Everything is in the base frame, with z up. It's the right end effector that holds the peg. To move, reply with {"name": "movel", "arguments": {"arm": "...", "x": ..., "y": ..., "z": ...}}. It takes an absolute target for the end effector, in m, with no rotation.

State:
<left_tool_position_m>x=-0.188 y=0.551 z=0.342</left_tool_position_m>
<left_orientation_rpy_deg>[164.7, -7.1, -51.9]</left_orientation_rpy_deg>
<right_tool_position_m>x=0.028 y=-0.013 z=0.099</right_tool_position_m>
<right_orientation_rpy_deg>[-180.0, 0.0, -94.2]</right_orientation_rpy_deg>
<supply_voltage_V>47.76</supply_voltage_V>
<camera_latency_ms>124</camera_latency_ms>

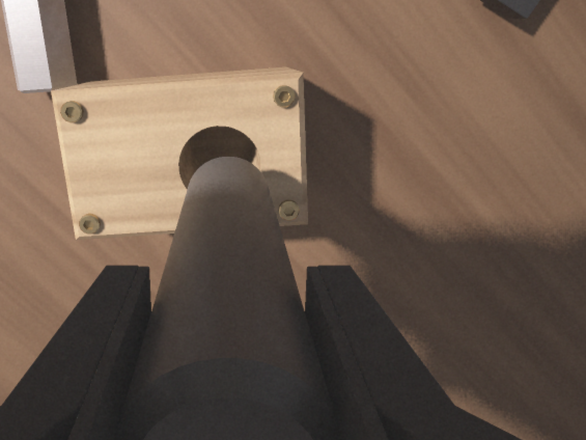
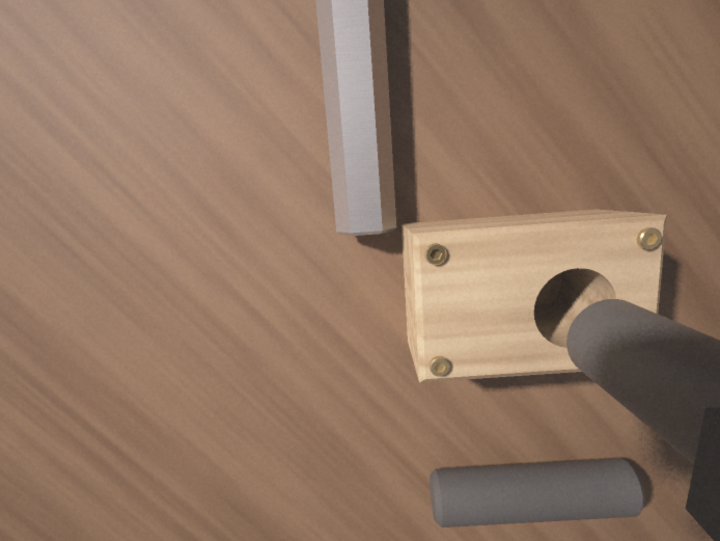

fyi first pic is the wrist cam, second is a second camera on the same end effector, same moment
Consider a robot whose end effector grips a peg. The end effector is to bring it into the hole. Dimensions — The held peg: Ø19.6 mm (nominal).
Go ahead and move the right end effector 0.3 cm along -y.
{"name": "movel", "arguments": {"arm": "right", "x": 0.028, "y": -0.016, "z": 0.099}}
